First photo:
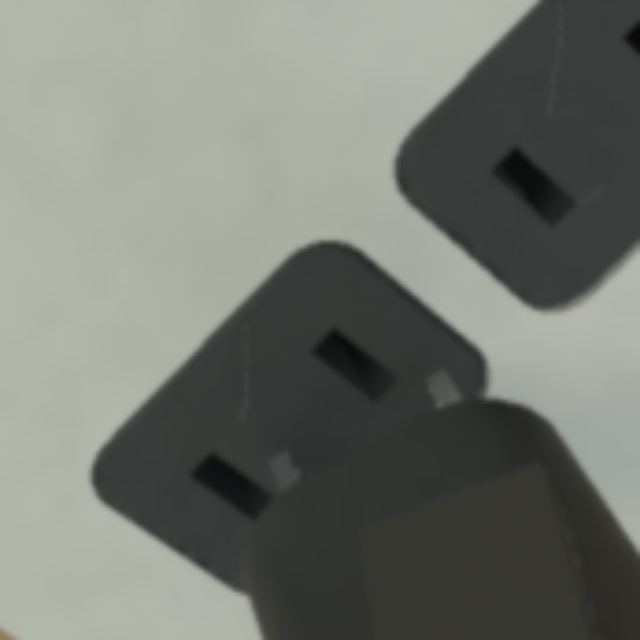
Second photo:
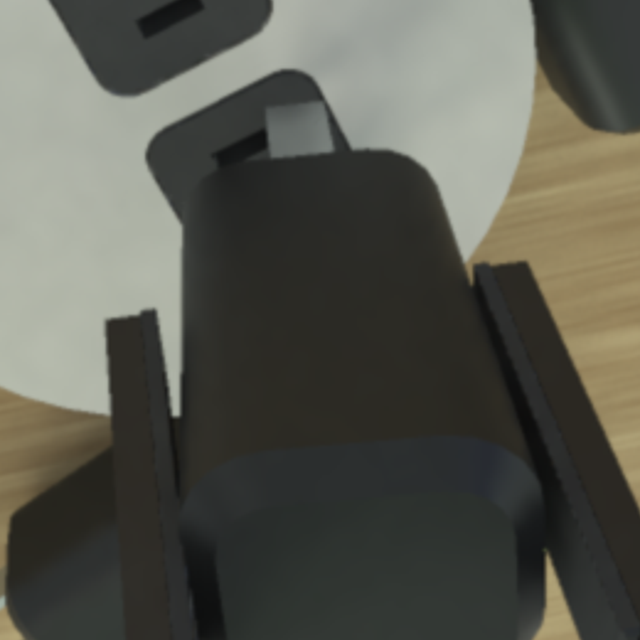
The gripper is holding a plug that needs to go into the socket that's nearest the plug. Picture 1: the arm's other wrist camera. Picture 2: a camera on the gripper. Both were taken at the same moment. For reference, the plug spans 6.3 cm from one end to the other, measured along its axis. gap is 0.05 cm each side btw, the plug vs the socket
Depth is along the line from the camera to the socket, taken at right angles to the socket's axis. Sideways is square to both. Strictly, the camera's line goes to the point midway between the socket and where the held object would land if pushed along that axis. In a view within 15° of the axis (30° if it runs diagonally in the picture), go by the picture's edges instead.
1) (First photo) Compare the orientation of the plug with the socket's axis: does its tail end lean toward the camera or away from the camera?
Toward
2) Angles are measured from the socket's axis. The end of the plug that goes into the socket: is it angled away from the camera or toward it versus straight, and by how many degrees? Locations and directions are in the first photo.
Away from the camera, 6°
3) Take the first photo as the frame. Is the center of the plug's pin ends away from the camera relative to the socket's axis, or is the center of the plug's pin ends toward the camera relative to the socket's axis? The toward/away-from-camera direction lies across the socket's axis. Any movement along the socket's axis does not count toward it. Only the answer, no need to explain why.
Away
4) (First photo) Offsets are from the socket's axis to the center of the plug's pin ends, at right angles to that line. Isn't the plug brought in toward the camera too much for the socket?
No
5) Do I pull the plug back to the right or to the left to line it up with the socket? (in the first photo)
left
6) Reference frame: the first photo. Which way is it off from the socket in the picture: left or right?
Right
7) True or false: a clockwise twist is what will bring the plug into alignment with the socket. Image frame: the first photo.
False
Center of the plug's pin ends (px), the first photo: (372, 445)
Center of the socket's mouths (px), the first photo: (294, 427)
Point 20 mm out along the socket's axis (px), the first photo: (380, 592)
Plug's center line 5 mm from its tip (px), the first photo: (389, 479)
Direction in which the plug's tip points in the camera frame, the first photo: [-0.20, -0.42, 0.88]
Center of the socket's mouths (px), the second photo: (269, 193)
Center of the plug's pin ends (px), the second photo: (299, 160)
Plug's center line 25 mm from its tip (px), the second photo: (319, 287)
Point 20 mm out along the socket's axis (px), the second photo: (300, 284)
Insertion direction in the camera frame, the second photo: [-0.07, -0.36, 0.93]
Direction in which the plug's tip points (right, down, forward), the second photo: [0.03, -0.41, 0.91]
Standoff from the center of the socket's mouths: 1.7 mm
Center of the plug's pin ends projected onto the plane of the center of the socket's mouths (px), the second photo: (297, 154)
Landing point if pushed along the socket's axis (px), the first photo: (365, 433)
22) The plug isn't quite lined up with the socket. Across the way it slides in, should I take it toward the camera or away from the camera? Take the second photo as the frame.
away
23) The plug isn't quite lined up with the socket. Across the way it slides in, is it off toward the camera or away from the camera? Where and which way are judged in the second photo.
toward
